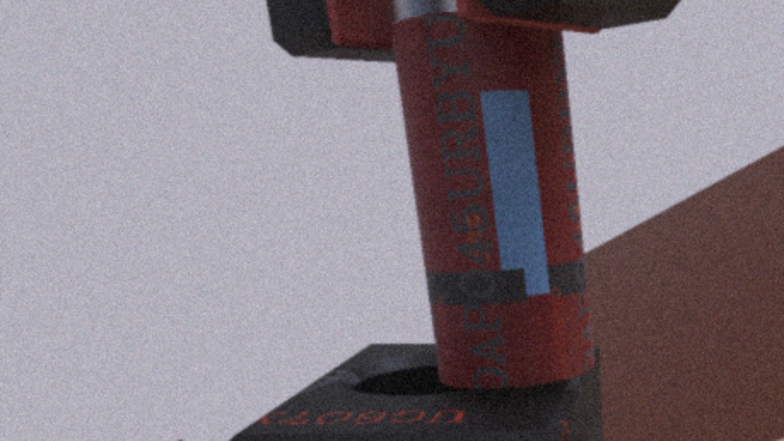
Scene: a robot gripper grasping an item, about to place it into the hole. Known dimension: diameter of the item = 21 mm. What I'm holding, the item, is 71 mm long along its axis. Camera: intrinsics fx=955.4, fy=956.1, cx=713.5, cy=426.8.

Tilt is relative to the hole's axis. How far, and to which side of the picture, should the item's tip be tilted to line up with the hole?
2° to the left
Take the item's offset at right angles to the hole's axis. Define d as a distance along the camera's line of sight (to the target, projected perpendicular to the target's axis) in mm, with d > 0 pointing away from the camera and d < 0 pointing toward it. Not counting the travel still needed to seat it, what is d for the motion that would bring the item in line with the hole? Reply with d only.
8.8
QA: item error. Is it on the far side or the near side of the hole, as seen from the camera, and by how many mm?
Near side, 8.8 mm
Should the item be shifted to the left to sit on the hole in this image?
Yes
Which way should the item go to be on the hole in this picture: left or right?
left
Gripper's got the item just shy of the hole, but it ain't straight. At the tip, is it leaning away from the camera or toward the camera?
Toward
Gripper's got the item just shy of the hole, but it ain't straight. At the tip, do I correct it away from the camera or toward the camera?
Away
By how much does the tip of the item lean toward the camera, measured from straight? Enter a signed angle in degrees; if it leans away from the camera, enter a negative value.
3°
